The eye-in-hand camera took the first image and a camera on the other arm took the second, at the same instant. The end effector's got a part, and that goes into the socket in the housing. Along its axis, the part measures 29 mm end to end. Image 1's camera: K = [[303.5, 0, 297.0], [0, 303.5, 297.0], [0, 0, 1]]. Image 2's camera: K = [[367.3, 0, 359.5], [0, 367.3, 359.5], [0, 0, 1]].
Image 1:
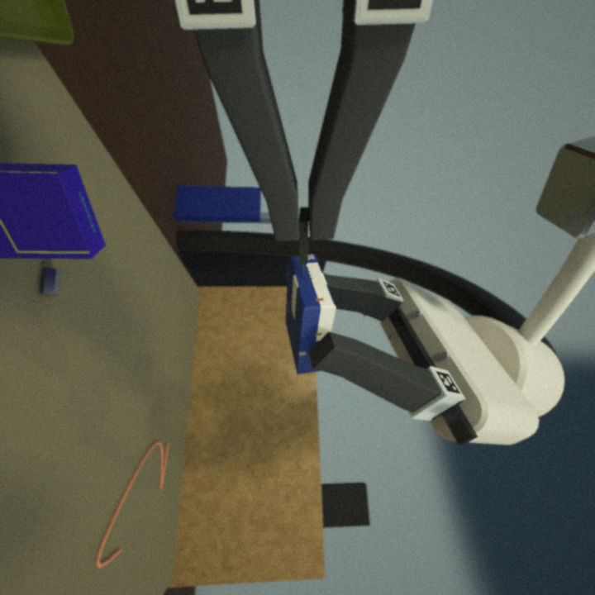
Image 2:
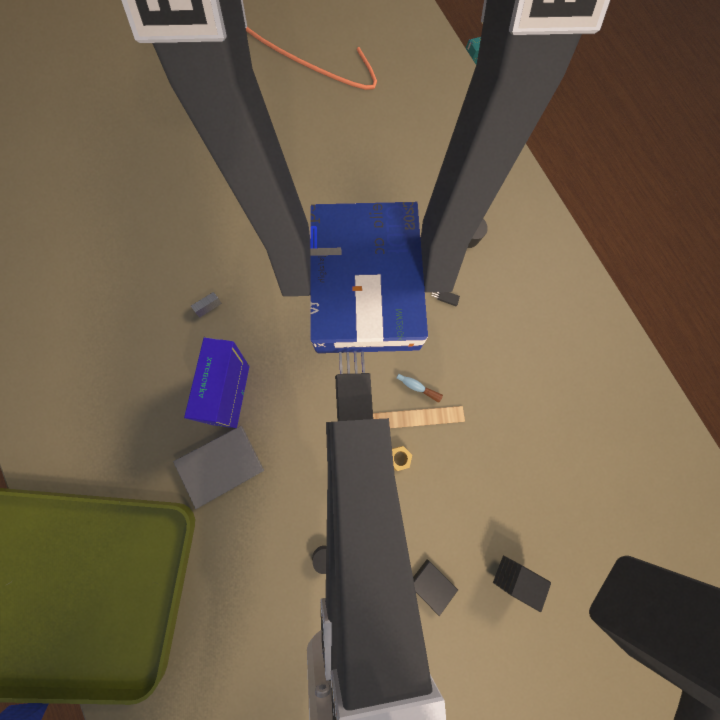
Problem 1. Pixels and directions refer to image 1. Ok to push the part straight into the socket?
No. Swing the part's rear end 4 degrees to the right and 3 degrees further from the camera, pivoting on its tip. Roll it 14 degrees anticlockwise, as seen from its rear end. Move the part 2.7 mm to the right and 1.2 mm nearer to the camera. Then guide it straight in.
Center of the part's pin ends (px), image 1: [303, 269]
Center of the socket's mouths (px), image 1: [309, 273]
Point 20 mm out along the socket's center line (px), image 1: [313, 236]
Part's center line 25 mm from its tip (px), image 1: [303, 222]
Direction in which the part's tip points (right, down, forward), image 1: [0.02, 0.68, 0.73]
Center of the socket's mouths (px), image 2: [356, 347]
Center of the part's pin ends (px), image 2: [351, 351]
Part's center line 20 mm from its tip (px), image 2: [354, 412]
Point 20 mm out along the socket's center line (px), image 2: [358, 407]
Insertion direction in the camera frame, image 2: [-0.03, -0.97, 0.24]
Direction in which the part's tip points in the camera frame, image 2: [-0.06, -0.98, 0.16]
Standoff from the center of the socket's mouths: 1.0 mm
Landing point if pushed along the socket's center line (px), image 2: [351, 349]
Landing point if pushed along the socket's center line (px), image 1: [303, 270]
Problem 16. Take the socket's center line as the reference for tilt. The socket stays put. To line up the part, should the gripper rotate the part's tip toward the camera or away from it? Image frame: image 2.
Rotate the tip 4° away from the camera.
